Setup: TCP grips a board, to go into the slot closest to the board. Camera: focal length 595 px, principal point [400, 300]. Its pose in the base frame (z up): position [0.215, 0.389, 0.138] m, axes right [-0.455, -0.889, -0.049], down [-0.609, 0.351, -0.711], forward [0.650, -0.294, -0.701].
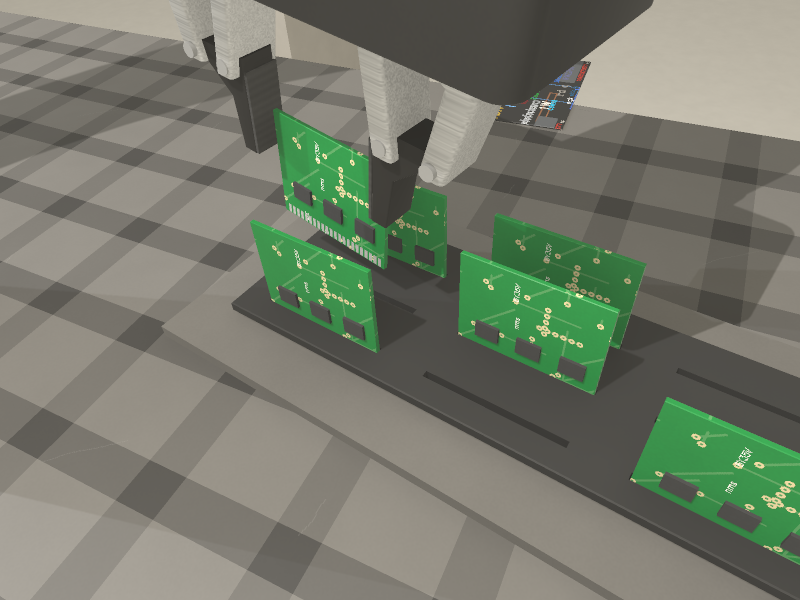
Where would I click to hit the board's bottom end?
[334, 237]
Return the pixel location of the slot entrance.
[360, 286]
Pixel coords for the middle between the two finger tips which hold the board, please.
[324, 176]
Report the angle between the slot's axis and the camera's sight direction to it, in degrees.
47°
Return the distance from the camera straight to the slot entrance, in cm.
21.5 cm
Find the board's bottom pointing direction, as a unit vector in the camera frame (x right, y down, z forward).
[-0.04, 0.66, 0.75]
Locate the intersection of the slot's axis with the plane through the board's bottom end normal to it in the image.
[355, 249]
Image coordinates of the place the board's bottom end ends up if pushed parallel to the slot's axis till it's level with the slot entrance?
[340, 273]
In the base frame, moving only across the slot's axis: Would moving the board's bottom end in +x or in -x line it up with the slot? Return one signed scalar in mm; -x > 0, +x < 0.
+10
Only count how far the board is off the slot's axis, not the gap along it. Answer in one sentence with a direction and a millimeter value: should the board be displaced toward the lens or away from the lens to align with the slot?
It should be displaced 9 mm toward the lens.
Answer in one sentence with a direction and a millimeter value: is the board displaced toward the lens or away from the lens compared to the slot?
It is displaced 9 mm away from the lens.
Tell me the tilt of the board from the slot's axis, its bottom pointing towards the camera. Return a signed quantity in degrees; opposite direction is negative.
-5
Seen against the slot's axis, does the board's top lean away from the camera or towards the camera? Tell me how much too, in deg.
Towards, 5°
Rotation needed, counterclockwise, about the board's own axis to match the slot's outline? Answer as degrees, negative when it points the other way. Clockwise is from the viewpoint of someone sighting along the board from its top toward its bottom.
+5
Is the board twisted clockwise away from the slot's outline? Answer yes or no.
Yes
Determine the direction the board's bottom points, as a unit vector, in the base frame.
[0.11, 0.04, -0.99]
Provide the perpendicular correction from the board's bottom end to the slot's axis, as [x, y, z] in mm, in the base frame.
[-10.1, -3.4, 0.0]
